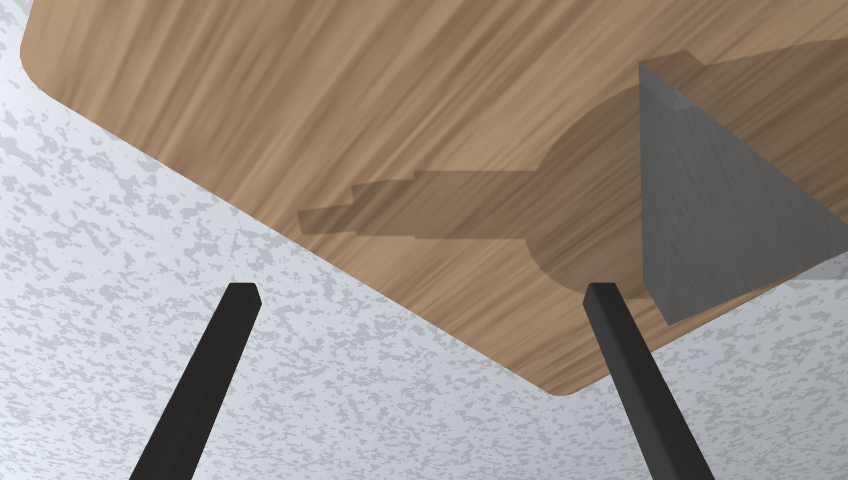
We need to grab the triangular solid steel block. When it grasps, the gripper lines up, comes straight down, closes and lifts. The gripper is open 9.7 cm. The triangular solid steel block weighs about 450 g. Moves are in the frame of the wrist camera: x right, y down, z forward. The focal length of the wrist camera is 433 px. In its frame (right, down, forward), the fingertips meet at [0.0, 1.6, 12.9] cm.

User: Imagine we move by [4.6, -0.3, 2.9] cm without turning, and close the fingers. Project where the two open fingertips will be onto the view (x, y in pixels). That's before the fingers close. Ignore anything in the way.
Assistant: [416, 275] and [683, 275]

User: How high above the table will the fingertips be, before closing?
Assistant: 1.0 cm

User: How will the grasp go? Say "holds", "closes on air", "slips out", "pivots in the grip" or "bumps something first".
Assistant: bumps something first
